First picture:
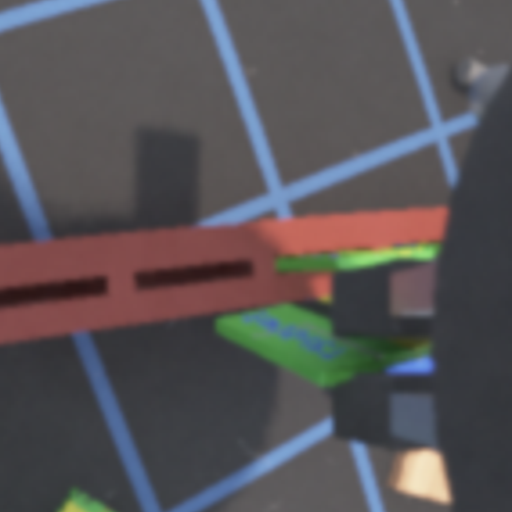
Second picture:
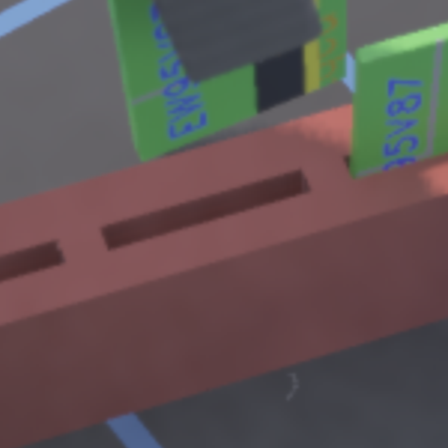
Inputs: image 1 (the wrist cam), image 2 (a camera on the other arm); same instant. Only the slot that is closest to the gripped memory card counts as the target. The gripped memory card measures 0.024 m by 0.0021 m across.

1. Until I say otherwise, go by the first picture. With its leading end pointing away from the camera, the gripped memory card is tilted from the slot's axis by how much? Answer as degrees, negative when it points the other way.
3
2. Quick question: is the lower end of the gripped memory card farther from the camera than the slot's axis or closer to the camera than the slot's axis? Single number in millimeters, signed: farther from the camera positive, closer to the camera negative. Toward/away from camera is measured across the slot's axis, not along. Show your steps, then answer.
The first picture: leading end at [280, 311], slot at [196, 274]
The second picture: leading end at [240, 112], slot at [206, 209]
Let g be the gap along the axis, d the offset away from the first picture's camera, and s the offset downward in the first picture
s ≈ 6.1 mm
In the first picture it looks 14.0 mm out along the axis: 0.48 g + 0.88 d - 0.03 s = 14.0
In the second picture it looks 10.0 mm out along the axis: 0.61 g + 0.12 d - 0.78 s = 10.0
Solving: g = 23.5 mm, d = 3.3 mm
Answer: 3.3
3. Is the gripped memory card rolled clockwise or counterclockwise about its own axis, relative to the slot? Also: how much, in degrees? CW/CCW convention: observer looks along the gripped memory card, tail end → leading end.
4° counterclockwise
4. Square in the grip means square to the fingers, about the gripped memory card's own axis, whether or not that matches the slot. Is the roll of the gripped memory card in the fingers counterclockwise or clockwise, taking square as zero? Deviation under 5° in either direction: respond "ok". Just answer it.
Counterclockwise
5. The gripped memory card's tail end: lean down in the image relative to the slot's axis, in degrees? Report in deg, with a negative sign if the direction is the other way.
10
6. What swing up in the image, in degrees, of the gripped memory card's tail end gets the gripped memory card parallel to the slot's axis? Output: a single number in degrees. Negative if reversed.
10
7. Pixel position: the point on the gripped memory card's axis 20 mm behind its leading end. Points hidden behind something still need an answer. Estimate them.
[348, 339]
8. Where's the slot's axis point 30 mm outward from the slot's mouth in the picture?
[287, 273]
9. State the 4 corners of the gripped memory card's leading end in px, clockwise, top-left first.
[215, 319], [340, 293], [341, 304], [216, 331]
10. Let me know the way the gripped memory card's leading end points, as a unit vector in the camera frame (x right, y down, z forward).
[-0.39, -0.25, 0.89]
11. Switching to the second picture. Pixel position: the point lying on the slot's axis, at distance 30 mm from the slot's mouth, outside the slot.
[196, 31]
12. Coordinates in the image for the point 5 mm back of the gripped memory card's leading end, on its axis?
[238, 88]
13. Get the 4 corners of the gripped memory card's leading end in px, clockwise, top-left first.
[134, 147], [337, 62], [345, 78], [142, 163]
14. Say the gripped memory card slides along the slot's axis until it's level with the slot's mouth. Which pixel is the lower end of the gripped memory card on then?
[244, 245]
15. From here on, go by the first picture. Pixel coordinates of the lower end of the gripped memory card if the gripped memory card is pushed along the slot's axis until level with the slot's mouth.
[211, 307]
